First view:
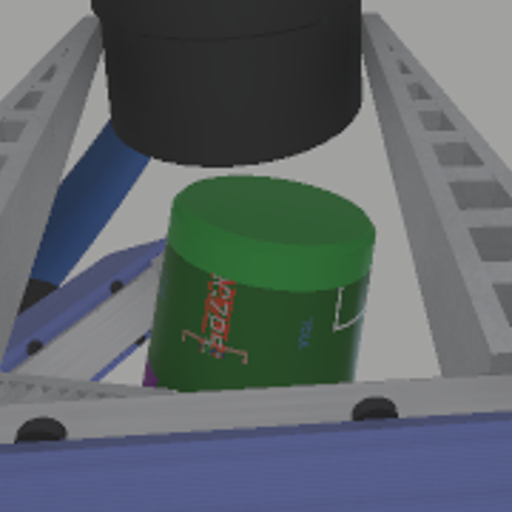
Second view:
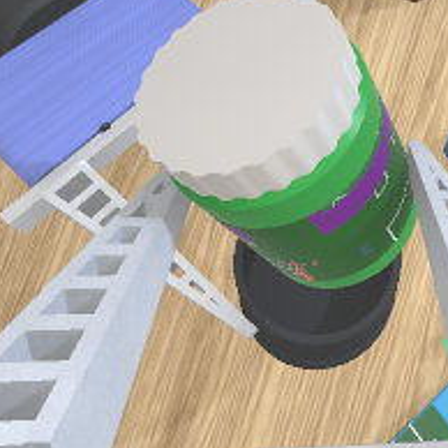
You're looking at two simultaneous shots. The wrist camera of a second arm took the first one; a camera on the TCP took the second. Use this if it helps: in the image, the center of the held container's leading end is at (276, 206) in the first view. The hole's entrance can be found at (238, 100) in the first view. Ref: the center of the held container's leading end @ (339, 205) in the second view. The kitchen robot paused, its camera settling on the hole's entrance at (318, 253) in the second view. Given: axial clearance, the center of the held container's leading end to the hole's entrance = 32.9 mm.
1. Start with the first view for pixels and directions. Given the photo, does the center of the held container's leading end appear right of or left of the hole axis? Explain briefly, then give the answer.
Leading end at (276, 206), hole at (238, 100)
Gap along the axis ≈ 32.9 mm
Pushed straight in, it lands at (270, 94)
Its miss has a component of 32.0 px right
Scale that way ≈ 3.9 px/mm
Offset = 32.0 / 3.9 = 8.2 mm
=> Right
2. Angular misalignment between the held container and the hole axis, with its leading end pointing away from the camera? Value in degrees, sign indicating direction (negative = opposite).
+16
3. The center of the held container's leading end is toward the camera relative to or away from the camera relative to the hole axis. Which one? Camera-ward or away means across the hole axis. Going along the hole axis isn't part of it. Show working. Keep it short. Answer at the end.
The first view: leading end at (276, 206), hole at (238, 100)
The second view: leading end at (339, 205), hole at (318, 253)
Let g be the gap along the axis, d the offset away from the first view's camera, and s the offset to the right in the first view
s ≈ 8.2 mm
In the first view it looks 28.8 mm out along the axis: 0.9 g - 0.44 d + 0.01 s = 28.8
In the second view it looks 6.9 mm across the axis (right is positive): 0.74 d + 0.67 s = 6.9
Solving: g = 32.8 mm, d = 1.9 mm
=> Away
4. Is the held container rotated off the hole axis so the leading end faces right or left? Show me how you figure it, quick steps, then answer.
Leading end at (276, 206)
30 mm back along its center line: (258, 318)
If it were straight, that would be at (280, 299)
The difference has a component of 23.5 px left
At about 3.66 px/mm, that's 23.5 / 3.66 = 6.4 mm
Its tail end leans asin(6.4 / 30) = 12° that way, so its leading end points right
=> Right
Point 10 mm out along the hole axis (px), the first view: (240, 135)
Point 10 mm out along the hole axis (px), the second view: (318, 244)
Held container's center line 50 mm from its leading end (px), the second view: (281, 130)
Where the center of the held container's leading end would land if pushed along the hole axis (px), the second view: (336, 240)
